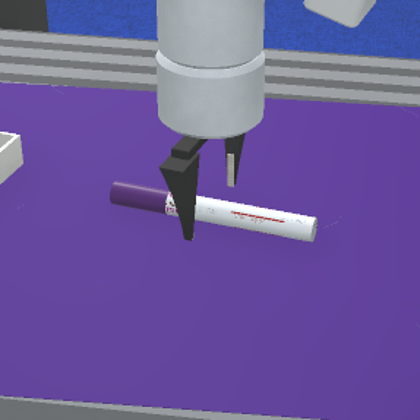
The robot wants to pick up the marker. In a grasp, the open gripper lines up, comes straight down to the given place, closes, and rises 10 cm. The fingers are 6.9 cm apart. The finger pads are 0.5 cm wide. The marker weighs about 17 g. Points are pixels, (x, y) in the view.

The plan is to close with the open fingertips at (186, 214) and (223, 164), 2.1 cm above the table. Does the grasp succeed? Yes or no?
No
